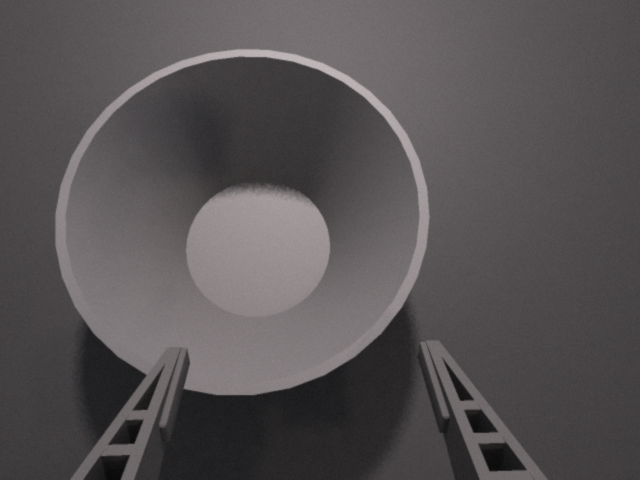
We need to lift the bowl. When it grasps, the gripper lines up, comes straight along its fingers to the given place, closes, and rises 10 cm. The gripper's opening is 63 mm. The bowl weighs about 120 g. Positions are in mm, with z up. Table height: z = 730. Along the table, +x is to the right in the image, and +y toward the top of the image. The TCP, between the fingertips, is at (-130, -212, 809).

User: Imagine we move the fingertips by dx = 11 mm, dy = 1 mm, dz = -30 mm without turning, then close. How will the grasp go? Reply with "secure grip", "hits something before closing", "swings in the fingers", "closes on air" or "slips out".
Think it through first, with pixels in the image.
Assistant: Open fingertips: (243, 359) and (430, 354)
Their height above the table: 48 mm
Way in: a finger hits the bowl at (223, 393).
Answer: hits something before closing
